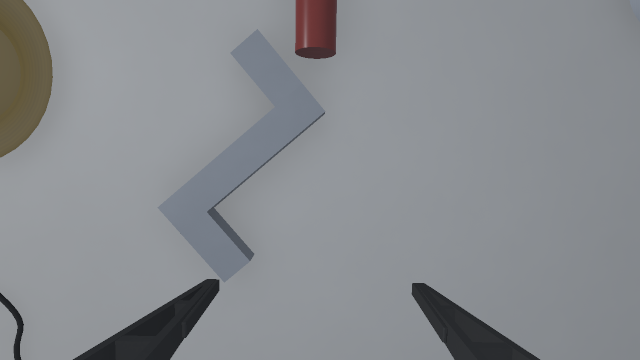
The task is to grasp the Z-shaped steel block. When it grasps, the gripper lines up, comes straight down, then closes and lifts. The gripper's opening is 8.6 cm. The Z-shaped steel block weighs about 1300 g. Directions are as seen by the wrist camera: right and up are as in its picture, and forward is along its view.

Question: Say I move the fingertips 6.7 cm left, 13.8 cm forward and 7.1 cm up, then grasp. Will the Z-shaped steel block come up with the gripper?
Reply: No.
